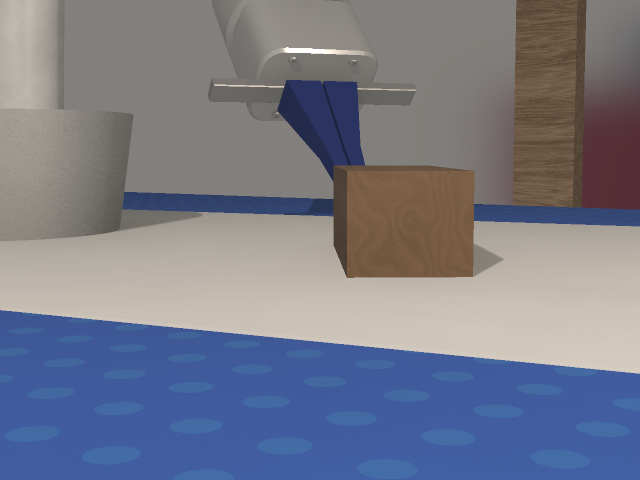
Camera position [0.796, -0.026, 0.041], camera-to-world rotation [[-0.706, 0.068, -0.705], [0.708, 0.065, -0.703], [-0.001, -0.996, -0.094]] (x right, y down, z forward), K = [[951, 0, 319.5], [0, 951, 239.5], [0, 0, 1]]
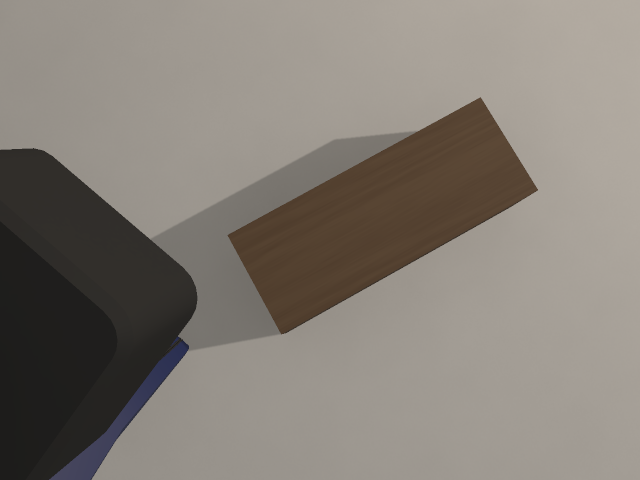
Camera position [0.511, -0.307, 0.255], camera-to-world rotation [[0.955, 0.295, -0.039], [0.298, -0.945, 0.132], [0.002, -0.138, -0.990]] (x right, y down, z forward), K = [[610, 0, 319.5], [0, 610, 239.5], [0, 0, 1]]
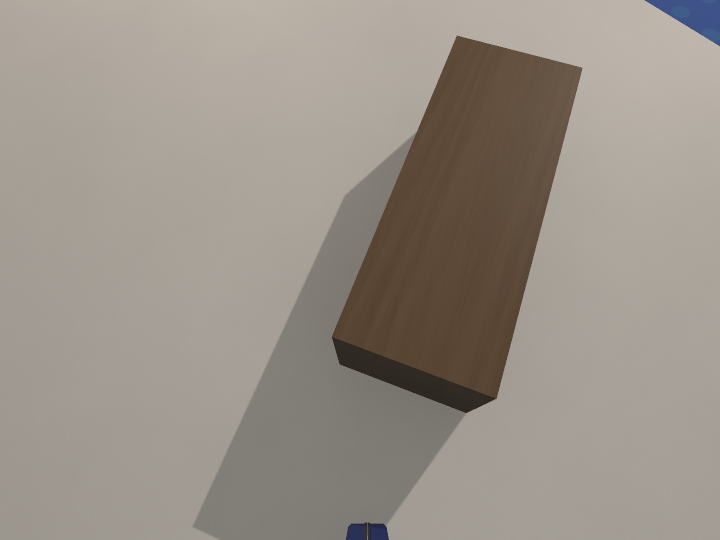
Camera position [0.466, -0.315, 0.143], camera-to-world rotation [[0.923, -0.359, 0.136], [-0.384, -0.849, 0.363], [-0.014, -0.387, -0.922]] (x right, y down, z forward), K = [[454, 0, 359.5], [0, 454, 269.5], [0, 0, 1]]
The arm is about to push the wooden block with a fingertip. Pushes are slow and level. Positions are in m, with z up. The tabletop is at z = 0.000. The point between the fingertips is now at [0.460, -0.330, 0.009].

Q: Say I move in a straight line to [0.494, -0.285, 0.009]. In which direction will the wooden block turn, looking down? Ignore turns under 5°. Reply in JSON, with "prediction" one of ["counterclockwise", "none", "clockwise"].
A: {"prediction": "none"}

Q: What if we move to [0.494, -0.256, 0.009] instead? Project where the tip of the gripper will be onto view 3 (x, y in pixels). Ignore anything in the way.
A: [375, 242]

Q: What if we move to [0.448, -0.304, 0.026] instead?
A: [277, 444]
